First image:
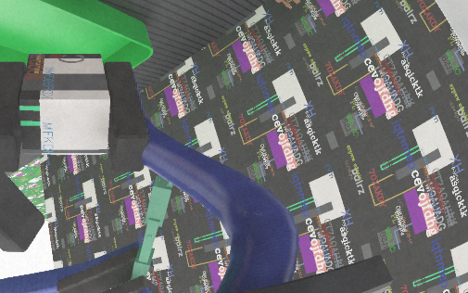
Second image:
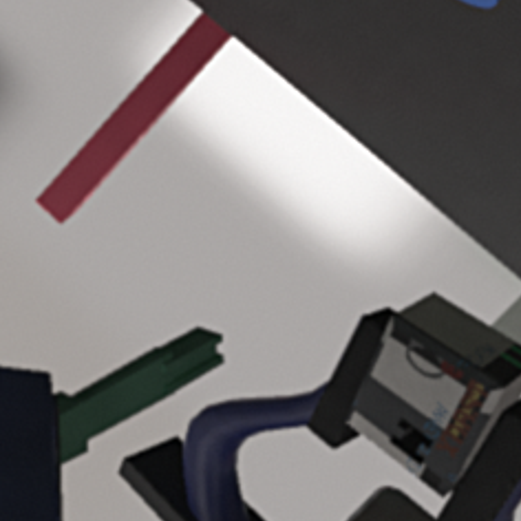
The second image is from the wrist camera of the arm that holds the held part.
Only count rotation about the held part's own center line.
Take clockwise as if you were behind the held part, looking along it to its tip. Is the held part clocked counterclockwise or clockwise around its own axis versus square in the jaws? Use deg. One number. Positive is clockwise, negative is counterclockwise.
-22

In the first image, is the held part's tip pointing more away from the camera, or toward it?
Toward

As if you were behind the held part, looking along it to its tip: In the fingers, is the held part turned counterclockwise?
Yes

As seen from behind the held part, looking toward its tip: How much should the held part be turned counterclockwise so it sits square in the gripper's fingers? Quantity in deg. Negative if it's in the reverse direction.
-22
